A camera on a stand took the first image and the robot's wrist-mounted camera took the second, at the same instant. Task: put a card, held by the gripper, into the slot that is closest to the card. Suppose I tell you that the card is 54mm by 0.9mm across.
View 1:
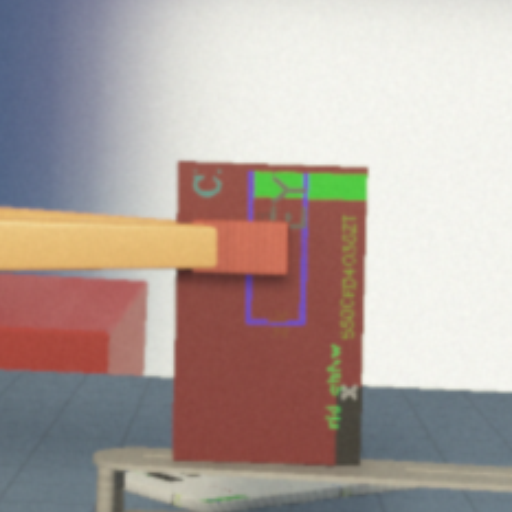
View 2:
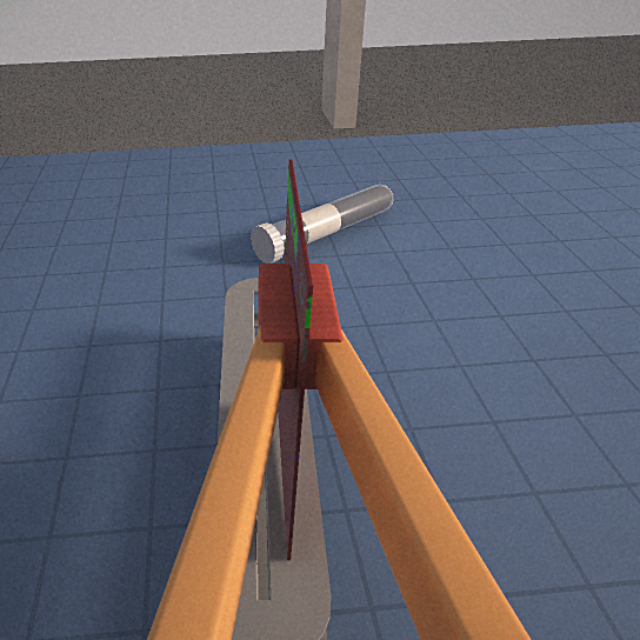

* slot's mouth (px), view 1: (238, 460)
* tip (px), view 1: (266, 463)
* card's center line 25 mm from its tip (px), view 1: (268, 377)
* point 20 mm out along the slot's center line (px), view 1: (241, 392)
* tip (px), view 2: (283, 472)
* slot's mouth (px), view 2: (261, 500)
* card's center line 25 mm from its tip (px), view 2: (286, 413)
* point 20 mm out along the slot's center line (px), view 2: (260, 452)
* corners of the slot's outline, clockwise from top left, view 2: (255, 425), (264, 425), (269, 599), (257, 599)
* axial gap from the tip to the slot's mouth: 0.8 mm
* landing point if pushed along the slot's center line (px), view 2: (283, 474)
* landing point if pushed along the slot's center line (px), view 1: (266, 466)
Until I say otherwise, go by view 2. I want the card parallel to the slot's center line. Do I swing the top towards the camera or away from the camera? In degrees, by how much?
1° away
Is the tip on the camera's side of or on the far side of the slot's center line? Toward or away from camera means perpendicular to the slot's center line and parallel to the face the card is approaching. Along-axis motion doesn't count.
far side
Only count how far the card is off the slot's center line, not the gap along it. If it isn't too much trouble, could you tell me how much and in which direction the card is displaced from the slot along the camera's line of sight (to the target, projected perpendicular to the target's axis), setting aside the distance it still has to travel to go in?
8.9 mm away from the camera
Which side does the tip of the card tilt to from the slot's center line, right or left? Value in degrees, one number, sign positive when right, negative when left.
-2
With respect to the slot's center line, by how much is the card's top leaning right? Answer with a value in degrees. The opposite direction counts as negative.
2
